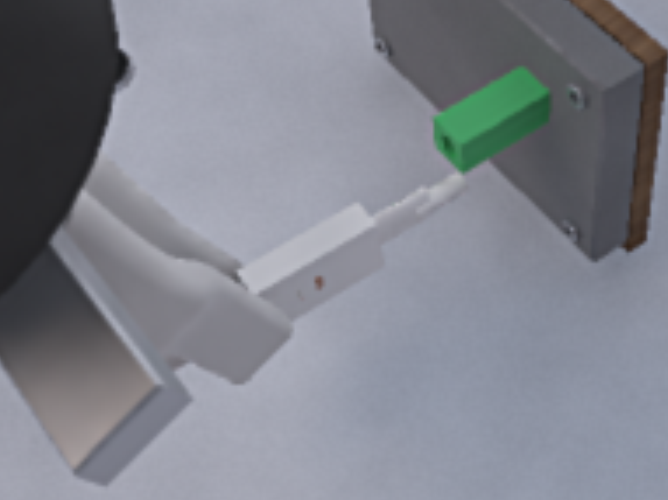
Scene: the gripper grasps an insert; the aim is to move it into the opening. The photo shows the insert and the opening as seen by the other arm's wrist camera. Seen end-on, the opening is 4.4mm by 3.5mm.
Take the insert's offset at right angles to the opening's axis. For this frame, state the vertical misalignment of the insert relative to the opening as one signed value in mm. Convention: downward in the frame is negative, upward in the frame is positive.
-6.3 mm
